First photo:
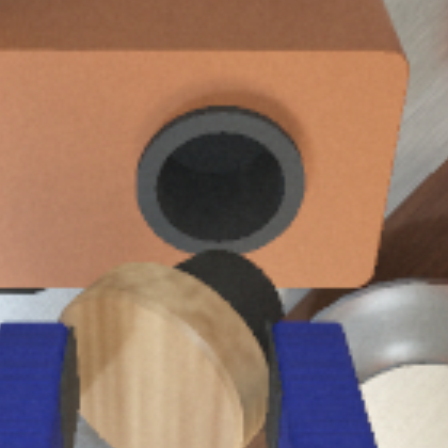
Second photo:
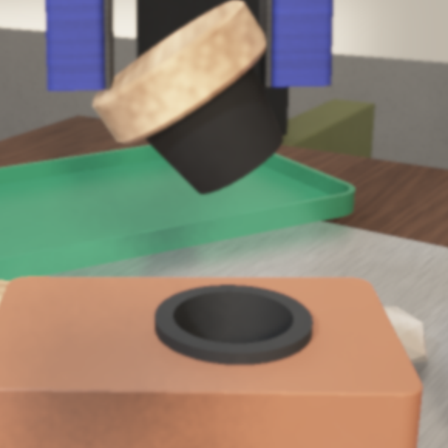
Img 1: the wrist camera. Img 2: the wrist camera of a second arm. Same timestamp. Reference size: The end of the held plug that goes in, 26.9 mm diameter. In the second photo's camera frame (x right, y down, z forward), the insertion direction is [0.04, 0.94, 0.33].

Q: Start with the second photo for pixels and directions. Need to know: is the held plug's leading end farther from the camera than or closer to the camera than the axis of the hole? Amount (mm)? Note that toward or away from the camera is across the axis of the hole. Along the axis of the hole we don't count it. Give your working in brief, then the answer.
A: The second photo: leading end at [239, 164], hole at [232, 315]
The first photo: leading end at [232, 301], hole at [220, 189]
Let g be the gap along the axis, d the offset away from the second photo's camera, and s the offset to the right in the second photo
s ≈ 0.9 mm
In the second photo it looks 32.5 mm out along the axis: 0.9 g + 0.43 d = 32.5
In the first photo it looks 20.4 mm out along the axis: 0.54 g - 0.83 d + 0.14 s = 20.4
Solving: g = 36.5 mm, d = -0.7 mm
So: closer, 0.7 mm

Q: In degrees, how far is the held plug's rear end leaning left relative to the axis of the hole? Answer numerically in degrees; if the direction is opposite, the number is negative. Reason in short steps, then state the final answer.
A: Leading end at [239, 164]
20 mm back along its center line: [189, 88]
If it were straight, that would be at [241, 72]
The difference has a component of 52.4 px left
At about 4.8 px/mm, that's 52.4 / 4.8 = 10.9 mm
Its rear end leans asin(10.9 / 20) = 33° that way, so its leading end points right
So: 33
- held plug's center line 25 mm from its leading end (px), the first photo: [157, 376]
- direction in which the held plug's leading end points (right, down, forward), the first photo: [0.54, -0.54, 0.65]
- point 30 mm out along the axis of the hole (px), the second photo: [235, 191]
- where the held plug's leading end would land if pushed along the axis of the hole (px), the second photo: [236, 317]
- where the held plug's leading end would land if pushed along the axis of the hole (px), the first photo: [224, 192]
